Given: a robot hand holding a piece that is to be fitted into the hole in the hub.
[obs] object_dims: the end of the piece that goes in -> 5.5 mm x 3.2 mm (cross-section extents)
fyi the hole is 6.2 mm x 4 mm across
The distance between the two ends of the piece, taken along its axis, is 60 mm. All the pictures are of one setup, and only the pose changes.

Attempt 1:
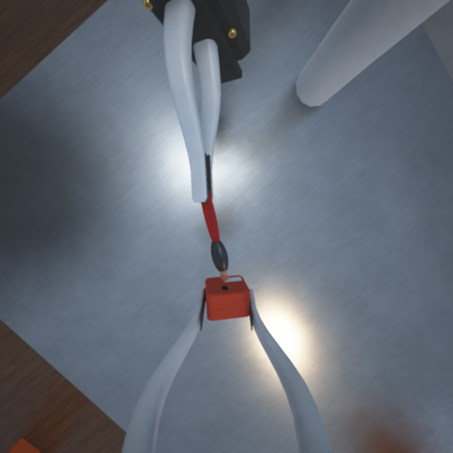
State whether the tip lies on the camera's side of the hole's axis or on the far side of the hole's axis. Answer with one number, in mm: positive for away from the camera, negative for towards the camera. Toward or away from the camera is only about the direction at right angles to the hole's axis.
+3.2

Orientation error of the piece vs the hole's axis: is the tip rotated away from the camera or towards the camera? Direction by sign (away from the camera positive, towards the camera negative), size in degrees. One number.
-3

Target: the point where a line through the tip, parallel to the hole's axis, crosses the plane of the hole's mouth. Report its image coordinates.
(225, 285)

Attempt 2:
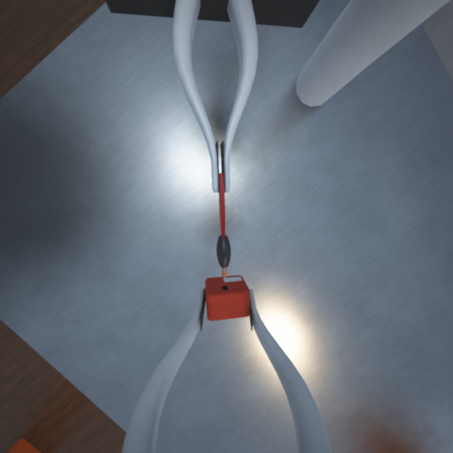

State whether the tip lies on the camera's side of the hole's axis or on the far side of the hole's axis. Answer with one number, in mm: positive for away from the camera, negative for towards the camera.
0.0

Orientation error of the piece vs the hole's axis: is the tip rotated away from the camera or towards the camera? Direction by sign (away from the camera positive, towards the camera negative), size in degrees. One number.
0

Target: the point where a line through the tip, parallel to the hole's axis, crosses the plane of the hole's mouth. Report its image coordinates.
(224, 288)

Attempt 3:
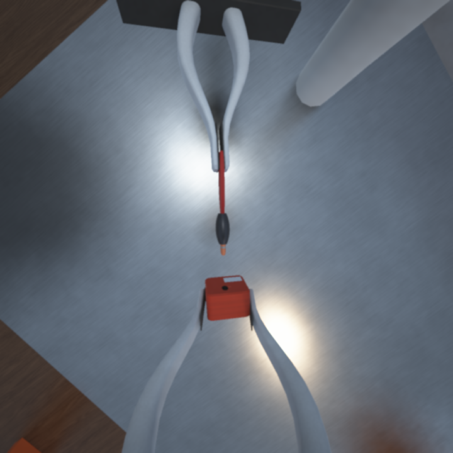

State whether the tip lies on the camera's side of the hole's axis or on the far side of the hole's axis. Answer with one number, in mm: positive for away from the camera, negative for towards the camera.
+3.1

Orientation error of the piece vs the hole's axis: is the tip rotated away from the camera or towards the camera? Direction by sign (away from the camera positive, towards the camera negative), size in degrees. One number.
-3

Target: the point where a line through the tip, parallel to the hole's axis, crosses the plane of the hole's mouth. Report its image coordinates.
(224, 285)

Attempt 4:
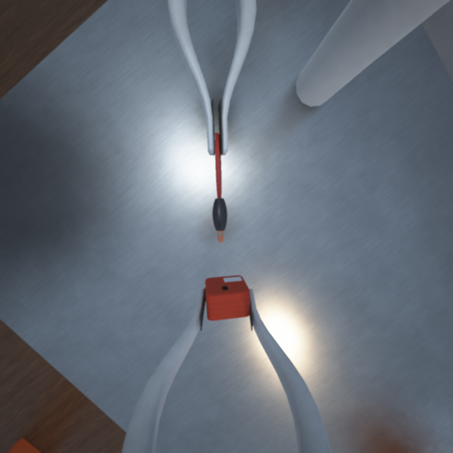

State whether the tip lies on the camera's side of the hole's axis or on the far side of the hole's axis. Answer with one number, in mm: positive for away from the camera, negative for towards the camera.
-1.0

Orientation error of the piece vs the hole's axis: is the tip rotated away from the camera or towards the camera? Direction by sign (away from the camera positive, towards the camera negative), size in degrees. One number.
-5

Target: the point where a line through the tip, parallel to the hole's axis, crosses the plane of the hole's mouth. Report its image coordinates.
(222, 288)

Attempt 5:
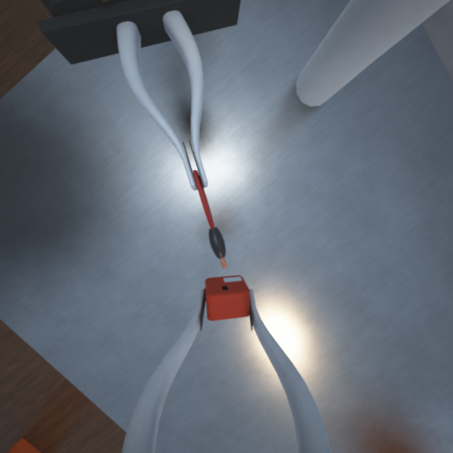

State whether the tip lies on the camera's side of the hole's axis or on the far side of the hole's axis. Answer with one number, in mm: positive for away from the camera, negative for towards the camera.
+2.2

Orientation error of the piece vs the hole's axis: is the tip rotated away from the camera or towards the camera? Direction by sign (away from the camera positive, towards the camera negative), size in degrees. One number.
-5

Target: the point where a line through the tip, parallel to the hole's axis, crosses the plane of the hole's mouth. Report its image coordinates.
(225, 286)

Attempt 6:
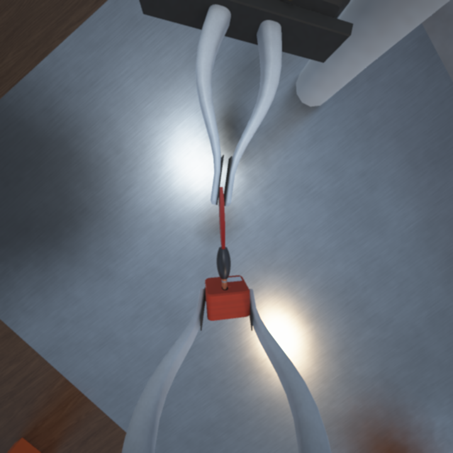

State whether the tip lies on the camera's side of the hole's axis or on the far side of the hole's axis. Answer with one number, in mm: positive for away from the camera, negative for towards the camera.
0.0

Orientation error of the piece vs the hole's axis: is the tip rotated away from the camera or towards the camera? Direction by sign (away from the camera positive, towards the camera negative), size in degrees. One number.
0

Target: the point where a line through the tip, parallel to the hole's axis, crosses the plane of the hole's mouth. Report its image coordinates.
(224, 288)

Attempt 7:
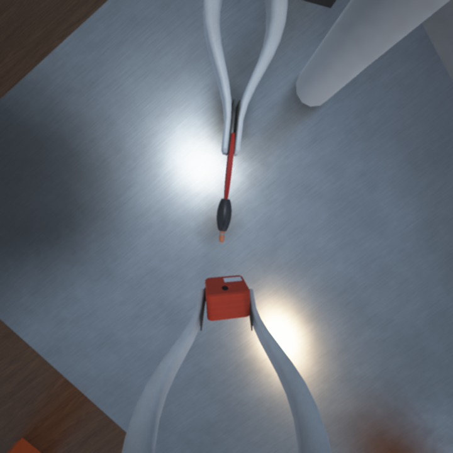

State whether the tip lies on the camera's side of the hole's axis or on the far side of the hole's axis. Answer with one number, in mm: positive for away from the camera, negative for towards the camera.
+0.8

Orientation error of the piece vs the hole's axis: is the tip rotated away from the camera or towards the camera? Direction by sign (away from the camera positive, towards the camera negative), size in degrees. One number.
-1

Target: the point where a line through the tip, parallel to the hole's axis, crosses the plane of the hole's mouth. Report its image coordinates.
(222, 287)

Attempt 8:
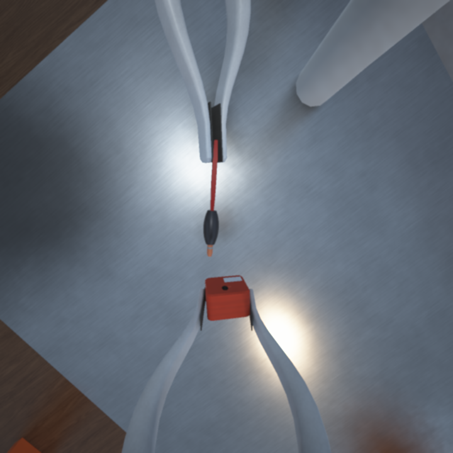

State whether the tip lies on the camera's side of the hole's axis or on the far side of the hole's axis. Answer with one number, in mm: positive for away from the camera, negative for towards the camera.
-7.1

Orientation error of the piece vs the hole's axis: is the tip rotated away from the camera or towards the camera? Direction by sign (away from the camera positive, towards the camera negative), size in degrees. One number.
-1

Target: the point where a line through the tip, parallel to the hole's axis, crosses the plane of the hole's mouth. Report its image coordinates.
(211, 294)
